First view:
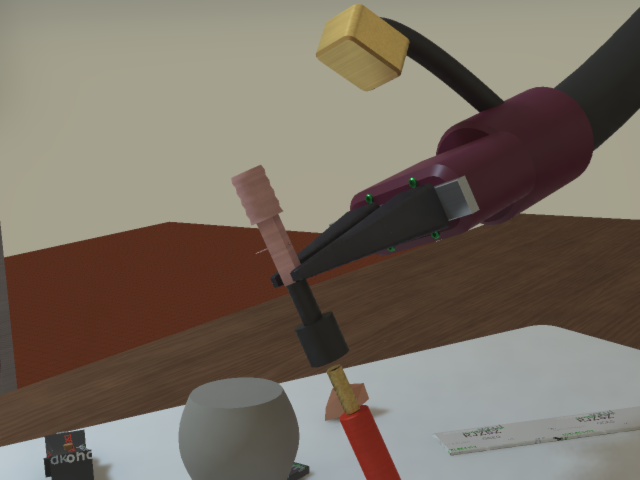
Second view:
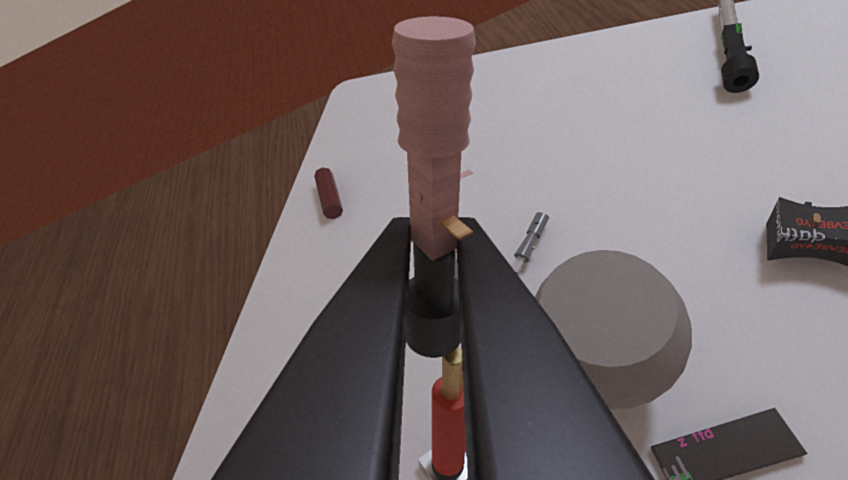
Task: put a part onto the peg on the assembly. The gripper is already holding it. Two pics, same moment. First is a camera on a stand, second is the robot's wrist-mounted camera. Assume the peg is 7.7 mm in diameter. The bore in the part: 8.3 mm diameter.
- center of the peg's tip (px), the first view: [333, 367]
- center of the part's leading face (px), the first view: [330, 358]
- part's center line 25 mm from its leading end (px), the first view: [308, 309]
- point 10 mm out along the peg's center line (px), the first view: [324, 348]
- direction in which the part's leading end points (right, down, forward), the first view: [0.41, 0.91, 0.08]
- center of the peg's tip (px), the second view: [453, 355]
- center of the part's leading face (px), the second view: [433, 333]
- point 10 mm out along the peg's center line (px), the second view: [454, 336]
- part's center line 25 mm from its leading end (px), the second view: [433, 281]
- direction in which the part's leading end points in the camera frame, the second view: [0.00, 0.75, 0.66]
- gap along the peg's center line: 6.1 mm
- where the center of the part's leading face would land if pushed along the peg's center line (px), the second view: [433, 344]
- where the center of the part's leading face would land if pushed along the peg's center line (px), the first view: [335, 370]
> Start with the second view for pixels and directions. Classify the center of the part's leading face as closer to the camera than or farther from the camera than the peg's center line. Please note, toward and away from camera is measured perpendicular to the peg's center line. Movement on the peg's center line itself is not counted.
farther
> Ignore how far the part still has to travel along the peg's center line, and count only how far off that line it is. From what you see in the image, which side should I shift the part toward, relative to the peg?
The right
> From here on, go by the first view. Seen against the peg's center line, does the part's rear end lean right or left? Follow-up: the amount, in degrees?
0°
